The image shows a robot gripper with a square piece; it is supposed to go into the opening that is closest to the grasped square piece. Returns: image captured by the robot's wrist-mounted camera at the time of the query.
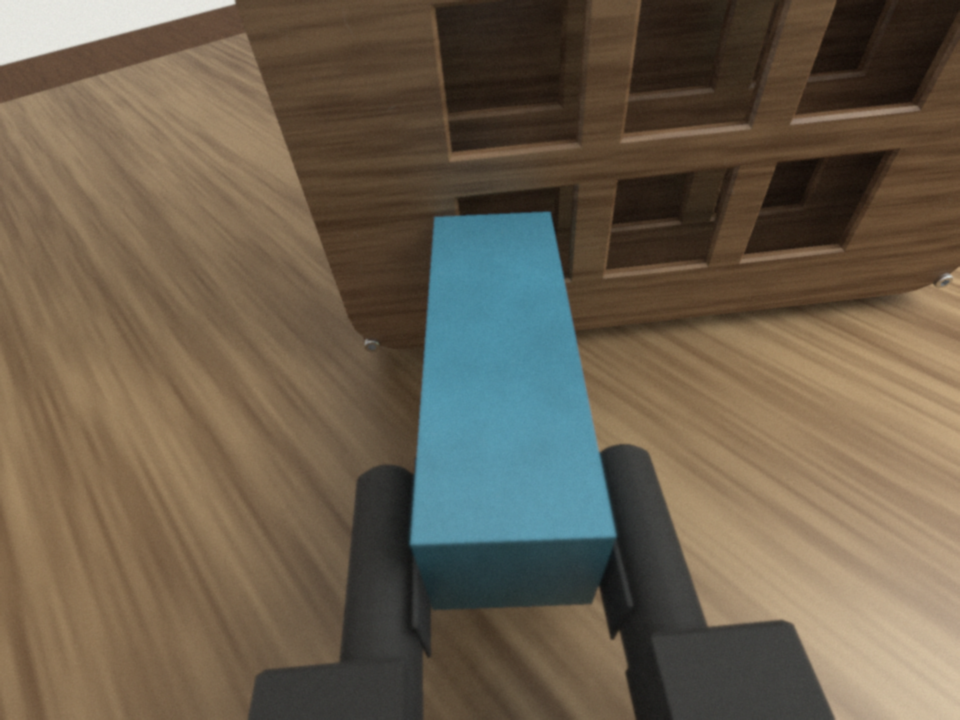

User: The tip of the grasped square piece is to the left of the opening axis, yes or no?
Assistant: Yes
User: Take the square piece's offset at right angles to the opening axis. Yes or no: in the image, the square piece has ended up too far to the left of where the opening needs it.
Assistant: Yes
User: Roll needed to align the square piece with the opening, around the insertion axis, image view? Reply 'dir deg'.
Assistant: ccw 2
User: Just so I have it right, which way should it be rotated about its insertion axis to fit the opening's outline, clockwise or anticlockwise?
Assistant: Anticlockwise
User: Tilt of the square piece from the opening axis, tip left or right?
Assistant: Right
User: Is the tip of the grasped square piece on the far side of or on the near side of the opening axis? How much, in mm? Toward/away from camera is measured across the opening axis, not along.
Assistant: Far side, 4 mm
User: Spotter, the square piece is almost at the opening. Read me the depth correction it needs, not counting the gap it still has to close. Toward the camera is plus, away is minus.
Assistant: +4 mm
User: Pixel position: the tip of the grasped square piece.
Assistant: (493, 261)
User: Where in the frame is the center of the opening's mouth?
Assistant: (517, 243)
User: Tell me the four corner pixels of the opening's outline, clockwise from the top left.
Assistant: (457, 199), (575, 186), (569, 280), (468, 291)
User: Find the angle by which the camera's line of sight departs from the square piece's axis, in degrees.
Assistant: 37 deg
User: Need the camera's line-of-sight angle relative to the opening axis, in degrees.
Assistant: 36 deg
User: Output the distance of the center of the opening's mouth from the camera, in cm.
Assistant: 17.2 cm
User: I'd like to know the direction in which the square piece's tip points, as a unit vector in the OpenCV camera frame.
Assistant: [-0.02, -0.74, 0.67]
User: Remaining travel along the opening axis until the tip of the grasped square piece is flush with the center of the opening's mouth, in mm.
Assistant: 1 mm
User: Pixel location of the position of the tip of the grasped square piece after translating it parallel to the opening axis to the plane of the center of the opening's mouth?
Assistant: (493, 259)
